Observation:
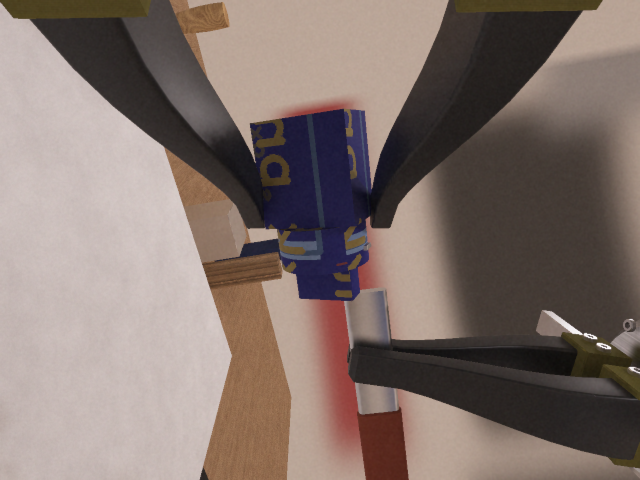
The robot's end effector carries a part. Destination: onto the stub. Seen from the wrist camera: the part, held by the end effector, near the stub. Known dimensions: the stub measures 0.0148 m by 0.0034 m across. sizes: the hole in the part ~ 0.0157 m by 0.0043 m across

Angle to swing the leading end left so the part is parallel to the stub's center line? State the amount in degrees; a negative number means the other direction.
-1

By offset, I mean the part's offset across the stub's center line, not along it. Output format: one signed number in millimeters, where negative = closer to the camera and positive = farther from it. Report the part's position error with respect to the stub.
-2.3

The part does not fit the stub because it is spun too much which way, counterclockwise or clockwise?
clockwise

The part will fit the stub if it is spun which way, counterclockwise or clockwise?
counterclockwise

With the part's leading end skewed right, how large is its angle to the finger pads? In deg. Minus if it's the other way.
+6

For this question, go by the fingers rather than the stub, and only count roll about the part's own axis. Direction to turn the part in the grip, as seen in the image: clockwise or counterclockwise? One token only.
counterclockwise

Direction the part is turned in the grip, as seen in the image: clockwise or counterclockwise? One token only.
clockwise
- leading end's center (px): [329, 295]
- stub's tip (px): [364, 291]
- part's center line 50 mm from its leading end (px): [311, 144]
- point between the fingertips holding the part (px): [318, 215]
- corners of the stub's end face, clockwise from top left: [343, 292], [385, 286], [386, 290], [343, 295]

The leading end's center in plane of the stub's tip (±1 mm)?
yes
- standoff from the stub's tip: 0.7 mm
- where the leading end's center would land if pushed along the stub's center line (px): [329, 297]
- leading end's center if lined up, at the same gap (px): [364, 289]
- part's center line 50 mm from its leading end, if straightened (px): [308, 144]
